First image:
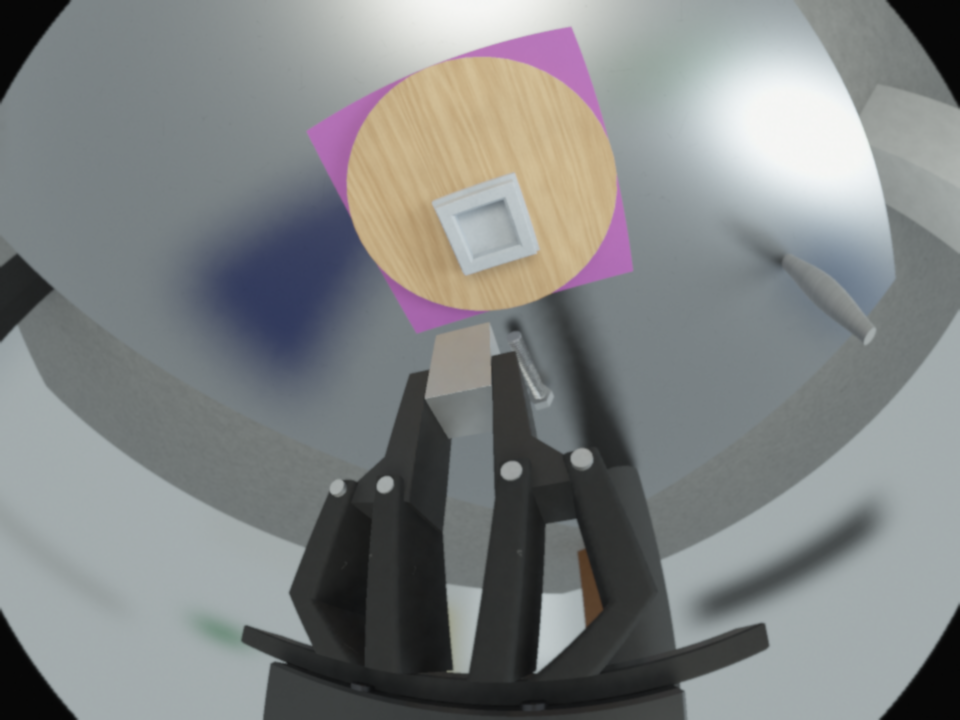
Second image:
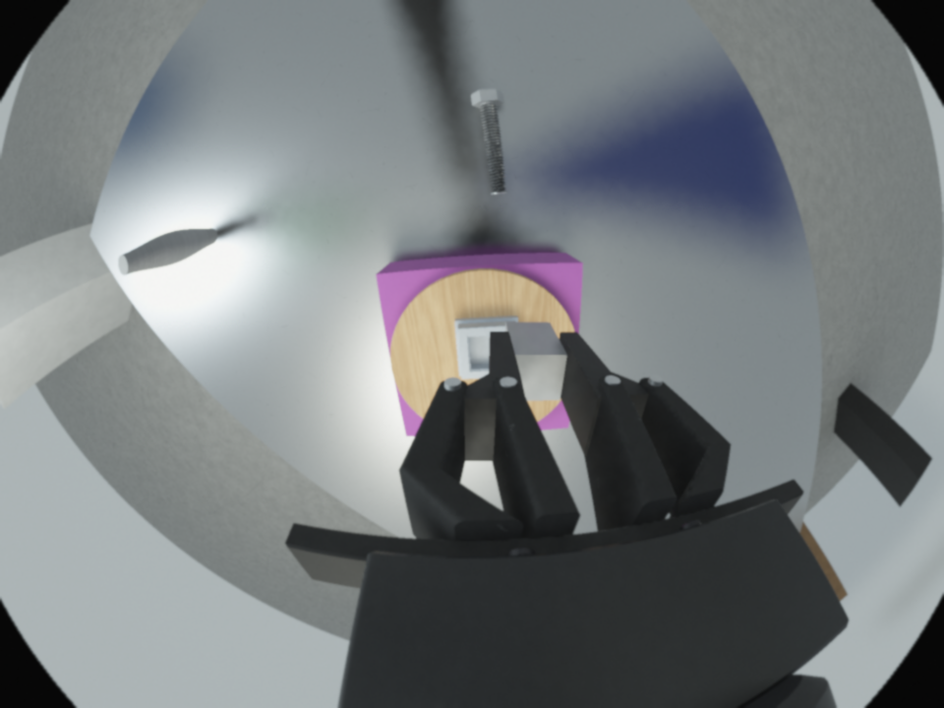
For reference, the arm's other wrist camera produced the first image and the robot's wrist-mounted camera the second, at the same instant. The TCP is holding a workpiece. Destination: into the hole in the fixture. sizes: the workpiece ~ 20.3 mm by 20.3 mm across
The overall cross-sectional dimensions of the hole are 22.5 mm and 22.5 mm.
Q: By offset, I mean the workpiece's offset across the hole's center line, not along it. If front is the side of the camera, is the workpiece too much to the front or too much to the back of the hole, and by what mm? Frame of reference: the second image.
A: Too much to the front, 24.0 mm.
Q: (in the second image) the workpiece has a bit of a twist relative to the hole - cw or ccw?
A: cw
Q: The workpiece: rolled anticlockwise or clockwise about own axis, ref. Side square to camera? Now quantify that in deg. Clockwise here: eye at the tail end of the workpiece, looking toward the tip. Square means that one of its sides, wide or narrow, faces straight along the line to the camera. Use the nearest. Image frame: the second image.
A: 20° clockwise
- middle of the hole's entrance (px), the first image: (487, 231)
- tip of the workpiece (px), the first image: (470, 349)
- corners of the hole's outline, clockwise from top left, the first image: (454, 216), (503, 199), (519, 245), (472, 260)
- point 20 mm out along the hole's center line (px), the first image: (487, 247)
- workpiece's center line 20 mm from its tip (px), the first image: (469, 387)
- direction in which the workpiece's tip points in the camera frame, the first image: [0.01, -0.63, 0.78]
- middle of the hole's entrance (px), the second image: (488, 353)
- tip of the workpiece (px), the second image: (526, 342)
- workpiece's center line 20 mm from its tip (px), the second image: (533, 363)
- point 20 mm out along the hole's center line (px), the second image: (489, 369)
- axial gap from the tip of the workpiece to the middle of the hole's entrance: 44.7 mm
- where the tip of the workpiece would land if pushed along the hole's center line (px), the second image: (514, 310)
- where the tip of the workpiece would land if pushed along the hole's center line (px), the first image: (474, 292)
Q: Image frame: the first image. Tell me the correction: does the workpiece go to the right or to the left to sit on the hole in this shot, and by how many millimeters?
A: To the right, 5.2 millimeters
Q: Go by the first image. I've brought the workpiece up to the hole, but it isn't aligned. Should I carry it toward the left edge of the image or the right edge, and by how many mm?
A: The right edge, 5.2 mm
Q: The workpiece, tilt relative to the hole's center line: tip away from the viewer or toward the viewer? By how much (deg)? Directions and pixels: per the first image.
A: 1° away
